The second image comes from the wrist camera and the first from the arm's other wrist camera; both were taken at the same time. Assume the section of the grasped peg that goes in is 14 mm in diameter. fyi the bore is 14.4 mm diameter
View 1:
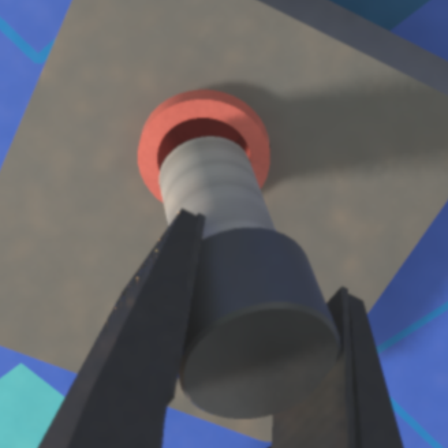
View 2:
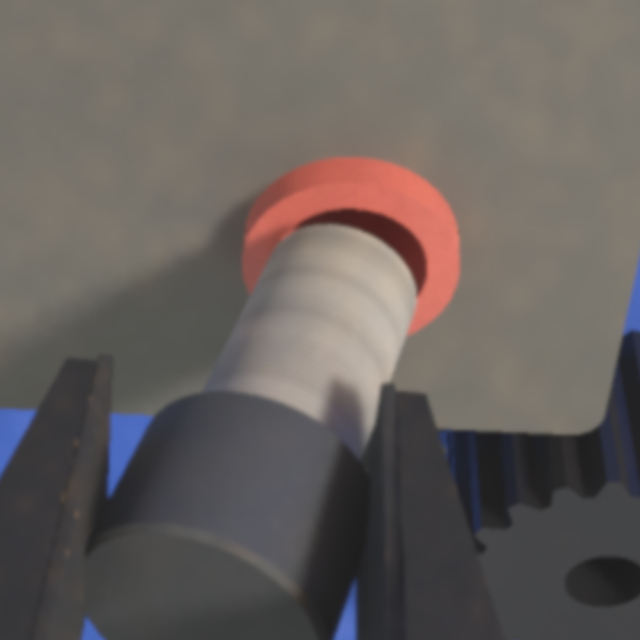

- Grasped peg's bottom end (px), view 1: [205, 175]
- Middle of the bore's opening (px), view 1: [204, 160]
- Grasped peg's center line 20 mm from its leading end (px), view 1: [231, 262]
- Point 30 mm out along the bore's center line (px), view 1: [192, 272]
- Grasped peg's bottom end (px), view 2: [341, 286]
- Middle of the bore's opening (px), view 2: [350, 268]
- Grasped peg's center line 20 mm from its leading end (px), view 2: [274, 440]
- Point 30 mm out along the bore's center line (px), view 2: [342, 523]
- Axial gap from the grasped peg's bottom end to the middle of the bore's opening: 3.3 mm
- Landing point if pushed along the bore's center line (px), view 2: [342, 262]
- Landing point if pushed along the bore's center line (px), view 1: [206, 165]

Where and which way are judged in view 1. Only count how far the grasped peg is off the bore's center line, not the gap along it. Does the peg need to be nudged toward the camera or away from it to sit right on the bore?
Toward it

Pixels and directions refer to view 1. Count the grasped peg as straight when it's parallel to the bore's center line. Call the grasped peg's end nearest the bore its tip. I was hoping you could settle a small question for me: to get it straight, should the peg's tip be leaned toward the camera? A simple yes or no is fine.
No

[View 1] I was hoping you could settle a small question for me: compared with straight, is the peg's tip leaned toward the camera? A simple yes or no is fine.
Yes

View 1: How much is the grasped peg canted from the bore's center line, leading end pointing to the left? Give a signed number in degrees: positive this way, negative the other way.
13
